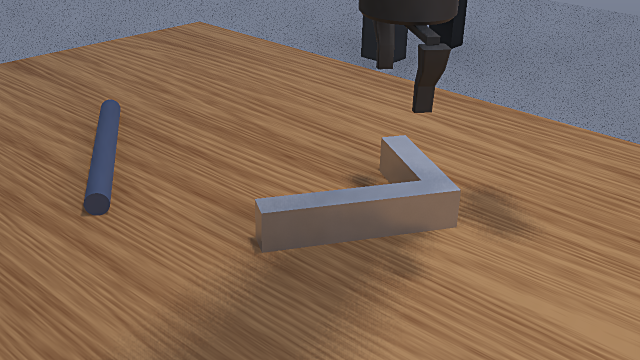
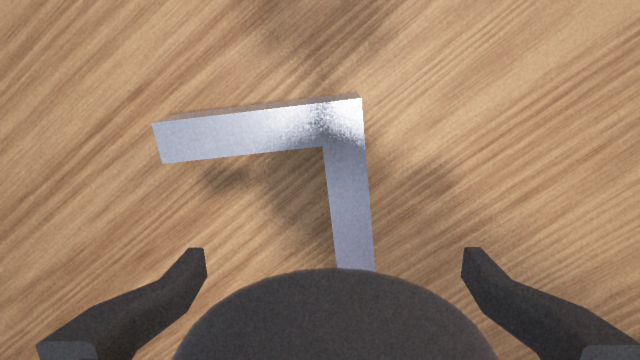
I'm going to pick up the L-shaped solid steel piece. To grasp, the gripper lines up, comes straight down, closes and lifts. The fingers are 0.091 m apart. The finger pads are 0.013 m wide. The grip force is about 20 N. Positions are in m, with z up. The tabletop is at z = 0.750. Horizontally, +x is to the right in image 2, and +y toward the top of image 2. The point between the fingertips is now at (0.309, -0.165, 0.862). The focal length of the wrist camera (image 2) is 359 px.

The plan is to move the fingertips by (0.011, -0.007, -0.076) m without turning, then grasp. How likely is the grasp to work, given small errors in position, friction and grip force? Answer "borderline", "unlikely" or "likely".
unlikely

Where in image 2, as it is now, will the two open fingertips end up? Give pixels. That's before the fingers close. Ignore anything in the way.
(271, 202) and (434, 201)
